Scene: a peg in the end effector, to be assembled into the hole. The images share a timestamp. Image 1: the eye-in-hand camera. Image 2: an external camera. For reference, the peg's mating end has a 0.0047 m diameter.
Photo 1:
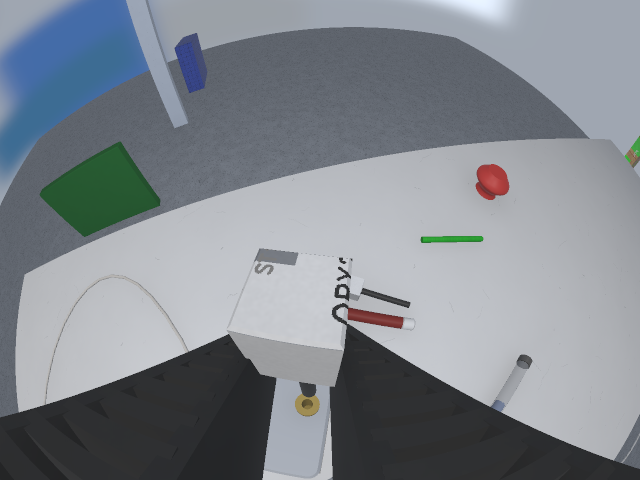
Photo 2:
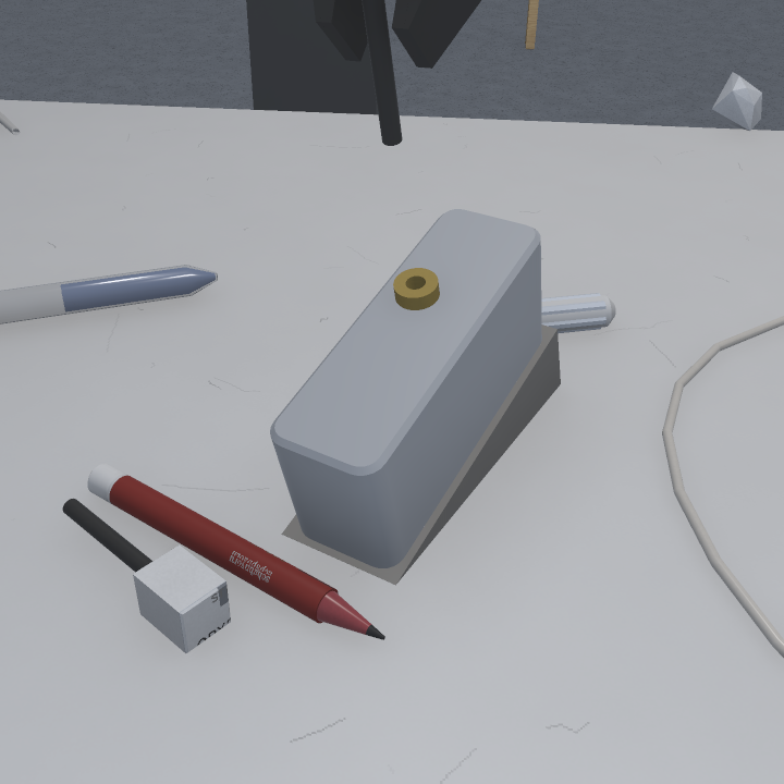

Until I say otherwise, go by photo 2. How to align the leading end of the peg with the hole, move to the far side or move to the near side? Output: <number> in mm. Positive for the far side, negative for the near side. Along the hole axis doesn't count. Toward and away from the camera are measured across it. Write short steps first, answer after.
Leading end at [392, 139], hole at [415, 282]
Gap along the axis ≈ 42.9 mm
Pushed straight in, it lands at [411, 279]
Its miss has a component of 3.5 px to the far side
Scale that way ≈ 2.51 px/mm
Offset = 3.5 / 2.51 = 1.4 mm
Answer: -1.4
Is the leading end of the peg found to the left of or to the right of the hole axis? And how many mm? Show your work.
Leading end at [392, 139], hole at [415, 282]
Gap along the axis ≈ 42.9 mm
Pushed straight in, it lands at [411, 279]
Its miss has a component of 3.5 px left
Scale that way ≈ 3.81 px/mm
Offset = 3.5 / 3.81 = 0.9 mm
Answer: left, 0.9 mm
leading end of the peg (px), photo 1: [308, 390]
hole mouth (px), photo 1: [307, 404]
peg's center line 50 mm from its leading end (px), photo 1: [298, 319]
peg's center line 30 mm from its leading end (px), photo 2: [375, 18]
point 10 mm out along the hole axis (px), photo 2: [411, 253]
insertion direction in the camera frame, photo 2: [0.13, 0.67, 0.73]
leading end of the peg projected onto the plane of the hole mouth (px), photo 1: [310, 405]
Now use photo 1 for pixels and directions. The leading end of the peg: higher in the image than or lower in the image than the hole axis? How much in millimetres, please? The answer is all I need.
lower, 0.9 mm
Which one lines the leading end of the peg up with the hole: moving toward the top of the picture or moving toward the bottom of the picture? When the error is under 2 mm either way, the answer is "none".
none
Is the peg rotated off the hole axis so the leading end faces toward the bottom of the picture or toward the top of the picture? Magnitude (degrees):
down, 2°
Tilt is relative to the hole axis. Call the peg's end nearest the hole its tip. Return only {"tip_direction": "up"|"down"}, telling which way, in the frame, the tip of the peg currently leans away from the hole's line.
{"tip_direction": "down"}
